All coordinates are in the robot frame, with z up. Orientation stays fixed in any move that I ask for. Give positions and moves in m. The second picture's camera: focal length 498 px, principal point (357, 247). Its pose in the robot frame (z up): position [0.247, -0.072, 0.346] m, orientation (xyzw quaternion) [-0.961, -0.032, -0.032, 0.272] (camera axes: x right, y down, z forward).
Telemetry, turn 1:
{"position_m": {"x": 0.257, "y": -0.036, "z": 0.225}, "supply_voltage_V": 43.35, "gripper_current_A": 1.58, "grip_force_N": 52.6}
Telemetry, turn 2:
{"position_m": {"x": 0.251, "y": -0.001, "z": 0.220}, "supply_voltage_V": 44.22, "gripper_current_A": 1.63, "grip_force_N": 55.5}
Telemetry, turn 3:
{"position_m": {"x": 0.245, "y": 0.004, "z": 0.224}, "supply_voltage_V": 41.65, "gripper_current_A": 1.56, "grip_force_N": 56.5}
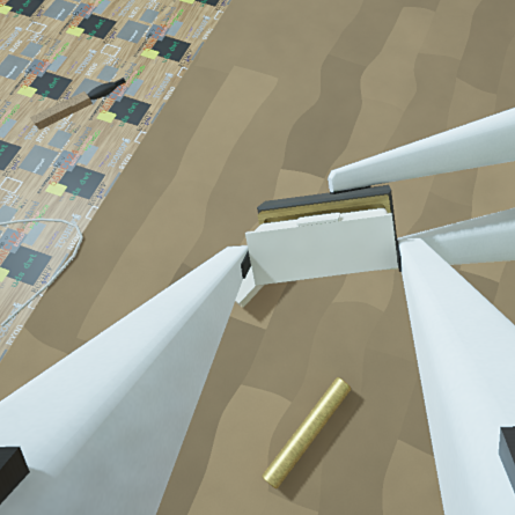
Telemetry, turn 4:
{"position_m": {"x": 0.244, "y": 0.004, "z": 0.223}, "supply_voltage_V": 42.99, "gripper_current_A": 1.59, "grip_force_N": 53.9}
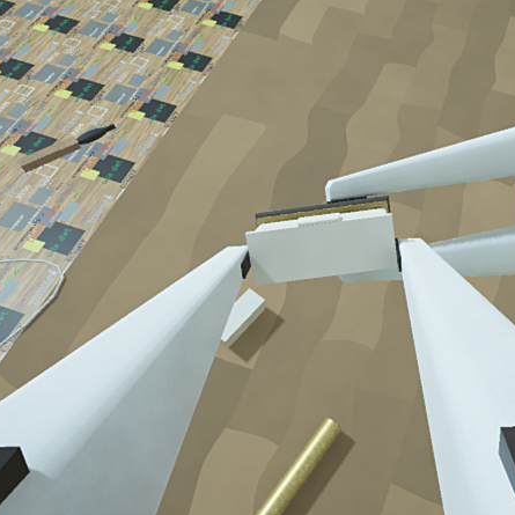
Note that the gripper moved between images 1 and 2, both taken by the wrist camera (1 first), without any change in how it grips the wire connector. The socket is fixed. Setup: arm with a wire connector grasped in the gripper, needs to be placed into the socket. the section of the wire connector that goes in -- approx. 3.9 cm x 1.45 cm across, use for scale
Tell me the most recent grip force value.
53.9 N
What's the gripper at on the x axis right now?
0.244
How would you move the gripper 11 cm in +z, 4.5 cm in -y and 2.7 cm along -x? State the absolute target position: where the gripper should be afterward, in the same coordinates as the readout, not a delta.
{"x": 0.217, "y": -0.041, "z": 0.333}
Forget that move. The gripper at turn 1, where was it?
{"x": 0.257, "y": -0.036, "z": 0.225}
